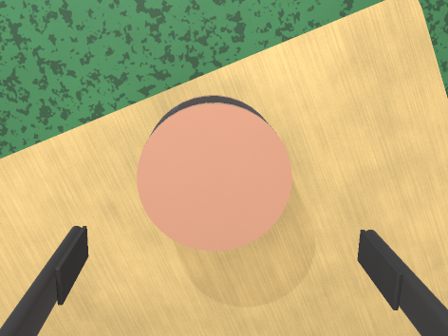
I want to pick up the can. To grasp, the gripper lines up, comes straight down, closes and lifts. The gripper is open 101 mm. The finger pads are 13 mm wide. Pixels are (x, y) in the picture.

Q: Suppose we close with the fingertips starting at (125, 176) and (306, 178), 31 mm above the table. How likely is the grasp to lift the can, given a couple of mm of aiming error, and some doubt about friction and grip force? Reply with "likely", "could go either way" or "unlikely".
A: likely
